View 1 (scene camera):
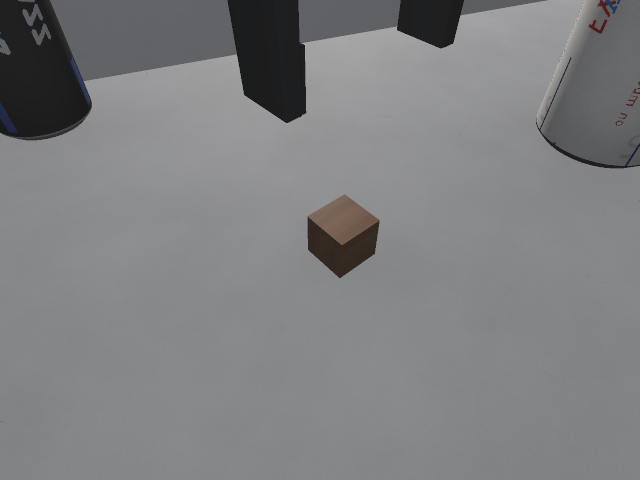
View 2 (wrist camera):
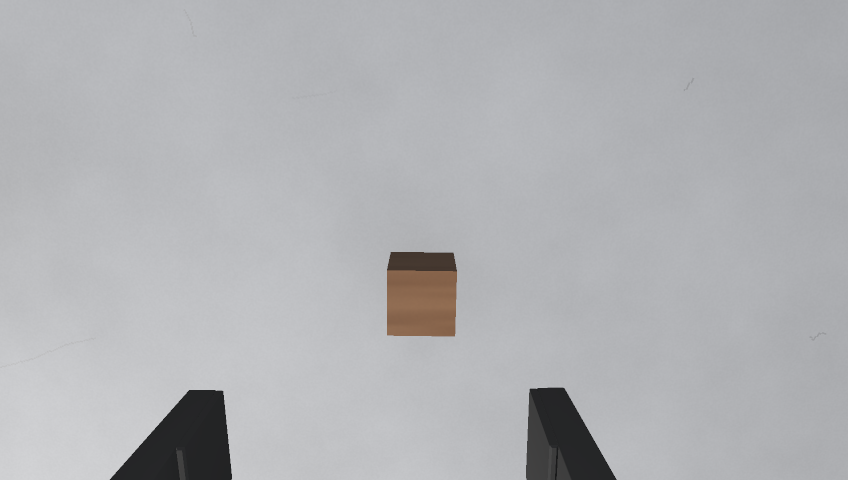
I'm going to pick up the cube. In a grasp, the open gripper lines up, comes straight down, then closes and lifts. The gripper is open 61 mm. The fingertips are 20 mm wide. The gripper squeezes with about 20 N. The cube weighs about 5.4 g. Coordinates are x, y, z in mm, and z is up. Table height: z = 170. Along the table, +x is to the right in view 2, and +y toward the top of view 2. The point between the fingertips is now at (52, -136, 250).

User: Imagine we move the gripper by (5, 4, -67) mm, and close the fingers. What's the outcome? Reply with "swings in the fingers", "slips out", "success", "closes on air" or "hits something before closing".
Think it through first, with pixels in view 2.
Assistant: Open fingertips: (314, 301) and (508, 300)
Their height above the table: 13 mm
Way in: clear.
The fingers overlap it by 8 mm from their tips.
Width at the pads: 20 mm
Once gripped, the pads press on it head-on.
Weight: about 5.4 g
Center of mass: (421, 292), 3 mm horizontally from the middle of where it's gripped
The pads can hold that.
Answer: success

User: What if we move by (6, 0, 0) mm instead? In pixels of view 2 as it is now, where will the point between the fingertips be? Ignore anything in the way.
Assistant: (405, 433)
